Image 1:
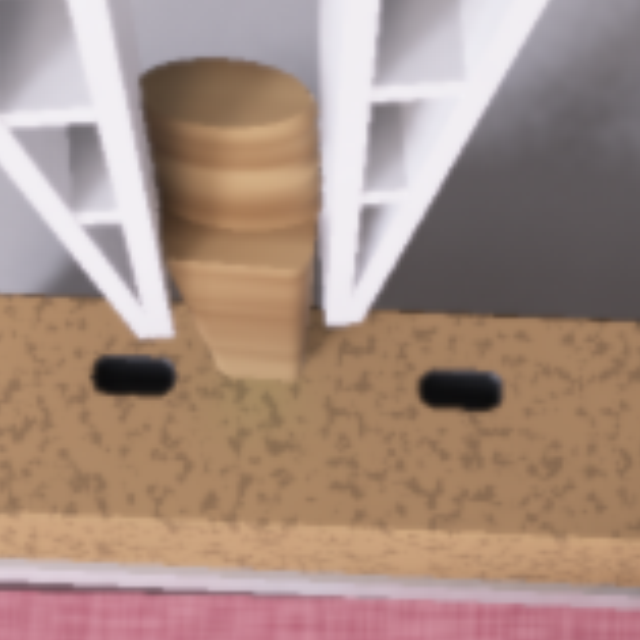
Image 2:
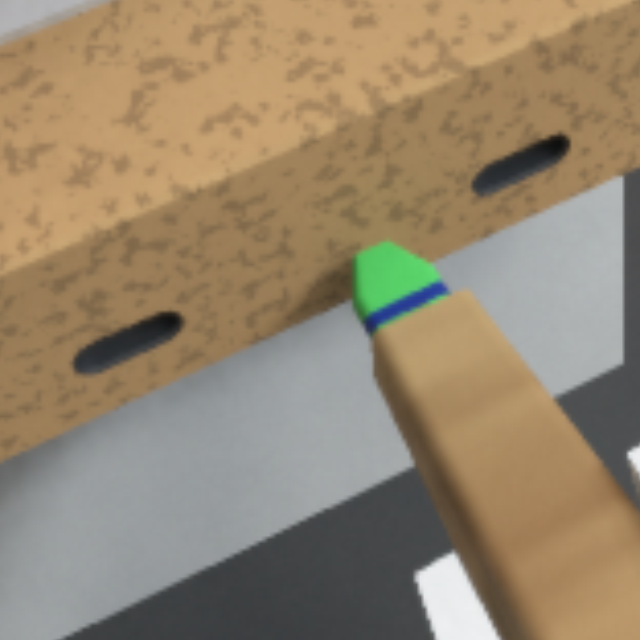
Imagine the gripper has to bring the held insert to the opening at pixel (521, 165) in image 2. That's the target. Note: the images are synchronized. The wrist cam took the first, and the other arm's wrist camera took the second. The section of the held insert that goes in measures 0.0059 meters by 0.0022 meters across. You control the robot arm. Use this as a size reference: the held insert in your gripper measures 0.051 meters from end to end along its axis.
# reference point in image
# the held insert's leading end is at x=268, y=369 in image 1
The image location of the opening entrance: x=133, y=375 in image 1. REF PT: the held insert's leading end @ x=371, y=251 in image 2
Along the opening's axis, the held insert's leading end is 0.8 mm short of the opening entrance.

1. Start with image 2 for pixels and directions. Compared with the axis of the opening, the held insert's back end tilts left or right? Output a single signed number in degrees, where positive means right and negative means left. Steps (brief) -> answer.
Tip at x=371, y=251
20 mm back along its center line: x=522, y=500
If it were straight, that would be at x=510, y=504
The difference has a component of 12.3 px right
At about 16.86 px/mm, that's 12.3 / 16.86 = 0.7 mm
Its back end leans asin(0.7 / 20) = 2° that way, so its tip points left
Answer: 2
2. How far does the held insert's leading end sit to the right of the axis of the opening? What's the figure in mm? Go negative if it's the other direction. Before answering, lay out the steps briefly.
Tip at x=371, y=251, opening at x=521, y=165
Gap along the axis ≈ 0.8 mm
Pushed straight in, it lands at x=366, y=242
Its miss has a component of 173.0 px left
Scale that way ≈ 15.11 px/mm
Offset = 173.0 / 15.11 = 11.4 mm
Answer: -11.4
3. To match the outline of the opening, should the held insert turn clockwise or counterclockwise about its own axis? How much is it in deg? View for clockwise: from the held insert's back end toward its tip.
counterclockwise, 3°
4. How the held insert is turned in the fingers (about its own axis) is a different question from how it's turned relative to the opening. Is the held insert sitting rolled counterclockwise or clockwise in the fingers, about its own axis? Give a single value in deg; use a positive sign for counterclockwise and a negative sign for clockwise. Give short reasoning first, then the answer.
Across its tip, its midline runs from x=353, y=260 to x=389, y=243
Square in the fingers, that would run from x=353, y=262 to x=389, y=241
So it's rolled about 10° clockwise
Answer: -10
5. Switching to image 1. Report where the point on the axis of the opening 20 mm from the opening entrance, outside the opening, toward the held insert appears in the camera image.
x=112, y=293
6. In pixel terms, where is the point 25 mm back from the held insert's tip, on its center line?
x=249, y=255
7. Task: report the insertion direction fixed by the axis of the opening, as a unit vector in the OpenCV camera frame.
[0.01, 0.18, 0.98]
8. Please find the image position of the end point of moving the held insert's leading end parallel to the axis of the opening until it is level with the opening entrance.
x=268, y=372
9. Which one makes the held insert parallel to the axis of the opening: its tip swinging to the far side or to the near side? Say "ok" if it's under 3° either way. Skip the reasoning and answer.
ok
